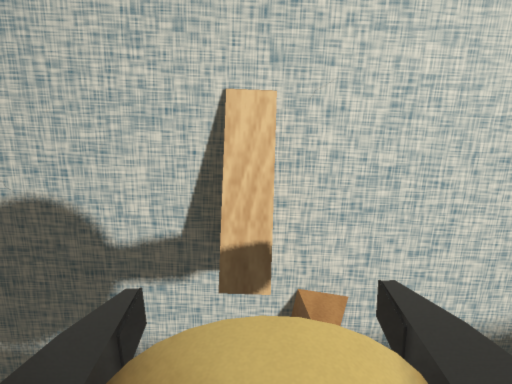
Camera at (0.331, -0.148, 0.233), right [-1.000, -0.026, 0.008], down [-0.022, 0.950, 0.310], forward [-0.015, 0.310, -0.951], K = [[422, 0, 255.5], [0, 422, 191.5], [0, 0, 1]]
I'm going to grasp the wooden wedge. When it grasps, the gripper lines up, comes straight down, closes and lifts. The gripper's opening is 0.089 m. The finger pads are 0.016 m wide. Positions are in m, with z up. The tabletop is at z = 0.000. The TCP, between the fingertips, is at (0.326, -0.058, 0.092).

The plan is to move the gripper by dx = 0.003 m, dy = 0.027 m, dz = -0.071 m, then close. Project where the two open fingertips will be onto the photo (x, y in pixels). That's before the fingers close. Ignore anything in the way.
(172, 275) and (330, 269)

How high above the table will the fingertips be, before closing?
0.021 m

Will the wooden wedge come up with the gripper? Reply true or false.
true

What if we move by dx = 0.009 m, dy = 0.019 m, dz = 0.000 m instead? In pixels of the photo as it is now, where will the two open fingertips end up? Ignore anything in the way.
(124, 347) and (348, 339)

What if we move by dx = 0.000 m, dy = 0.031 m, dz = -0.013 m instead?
(155, 349) and (360, 343)

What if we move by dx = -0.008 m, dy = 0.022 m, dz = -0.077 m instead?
(193, 262) and (349, 257)

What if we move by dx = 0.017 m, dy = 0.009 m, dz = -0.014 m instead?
(114, 305) and (325, 298)
